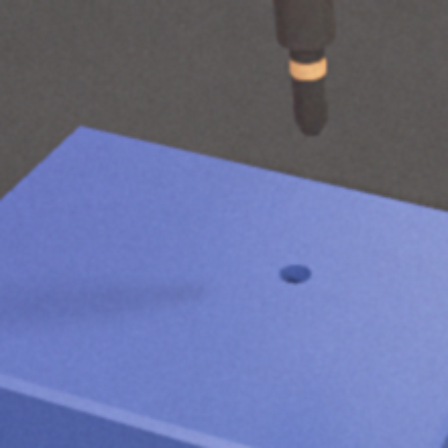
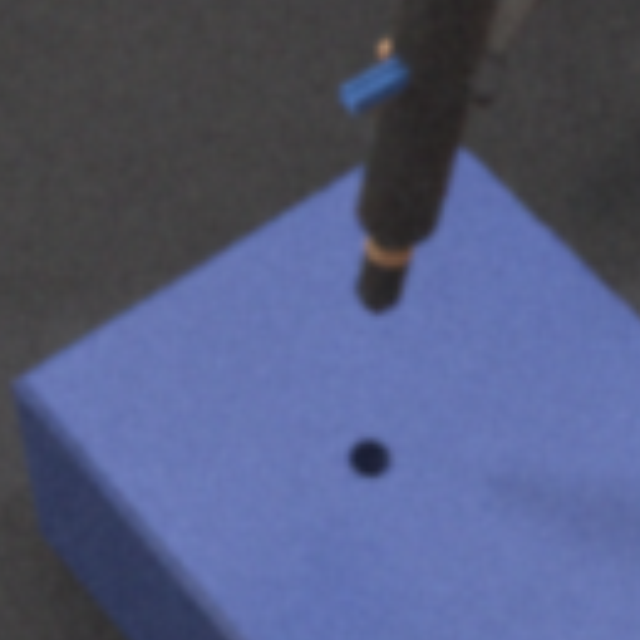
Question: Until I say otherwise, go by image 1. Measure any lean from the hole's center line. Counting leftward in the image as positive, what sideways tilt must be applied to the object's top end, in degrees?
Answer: -2.4°

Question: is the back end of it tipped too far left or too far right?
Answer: left

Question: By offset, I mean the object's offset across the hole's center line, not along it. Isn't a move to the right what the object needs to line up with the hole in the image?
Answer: No

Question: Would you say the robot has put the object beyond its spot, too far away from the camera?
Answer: No

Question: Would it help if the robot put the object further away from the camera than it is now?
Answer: Yes
